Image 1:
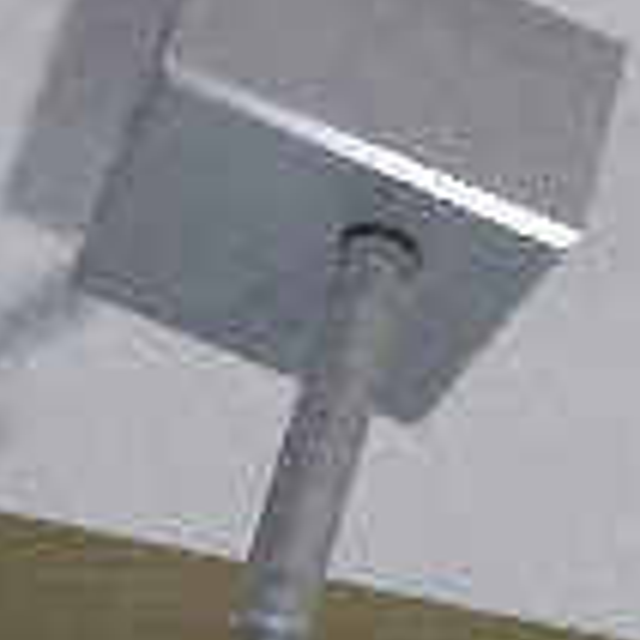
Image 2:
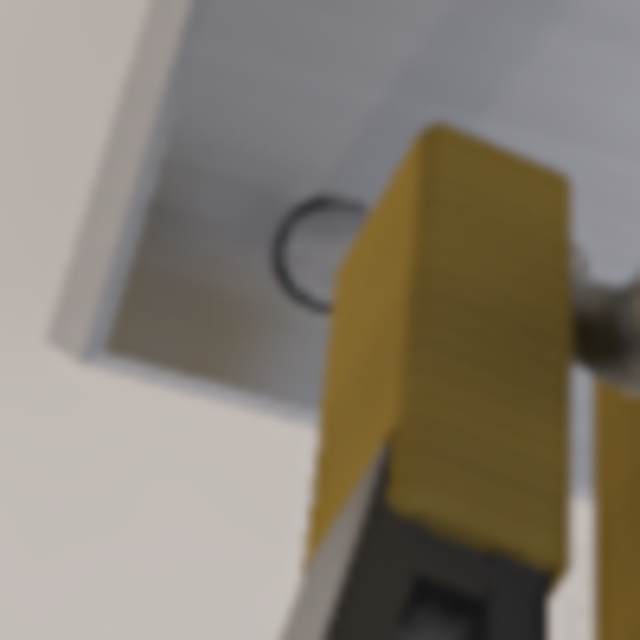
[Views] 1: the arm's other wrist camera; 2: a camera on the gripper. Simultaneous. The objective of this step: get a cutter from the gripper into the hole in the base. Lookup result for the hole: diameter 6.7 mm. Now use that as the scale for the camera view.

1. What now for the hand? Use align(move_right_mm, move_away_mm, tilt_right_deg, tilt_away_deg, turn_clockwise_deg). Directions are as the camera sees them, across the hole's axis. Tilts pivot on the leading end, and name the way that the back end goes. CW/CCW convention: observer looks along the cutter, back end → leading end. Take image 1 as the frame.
align(0.0, 0.0, 0, 0, 0)
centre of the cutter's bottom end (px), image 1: (379, 253)
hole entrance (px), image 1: (380, 252)
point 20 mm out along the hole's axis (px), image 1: (320, 451)
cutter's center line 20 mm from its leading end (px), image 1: (320, 453)
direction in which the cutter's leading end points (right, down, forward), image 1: [0.28, -0.85, 0.45]
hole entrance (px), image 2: (329, 253)
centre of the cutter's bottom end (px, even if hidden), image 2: (329, 253)
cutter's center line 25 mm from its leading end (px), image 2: (418, 273)
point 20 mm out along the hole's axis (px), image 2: (397, 268)
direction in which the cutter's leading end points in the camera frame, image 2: [-0.28, 0.12, 0.95]
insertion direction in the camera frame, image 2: [-0.28, 0.12, 0.95]
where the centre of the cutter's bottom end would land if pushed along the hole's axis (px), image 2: (329, 253)
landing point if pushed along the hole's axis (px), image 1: (380, 252)
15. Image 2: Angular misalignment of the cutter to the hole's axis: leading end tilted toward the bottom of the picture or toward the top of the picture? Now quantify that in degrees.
0°
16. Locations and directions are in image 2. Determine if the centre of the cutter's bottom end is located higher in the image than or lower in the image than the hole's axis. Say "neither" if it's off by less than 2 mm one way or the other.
neither
